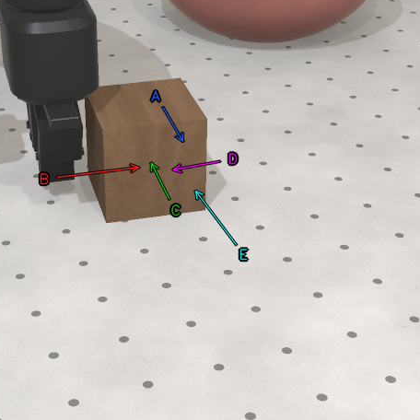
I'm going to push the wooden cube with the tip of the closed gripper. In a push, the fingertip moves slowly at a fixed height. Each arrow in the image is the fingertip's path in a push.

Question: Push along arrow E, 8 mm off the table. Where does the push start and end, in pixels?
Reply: From (236, 244) to (195, 191)

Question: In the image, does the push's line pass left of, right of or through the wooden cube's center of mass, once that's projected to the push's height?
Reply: Right of it

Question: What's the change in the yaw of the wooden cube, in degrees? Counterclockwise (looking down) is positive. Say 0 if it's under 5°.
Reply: 41
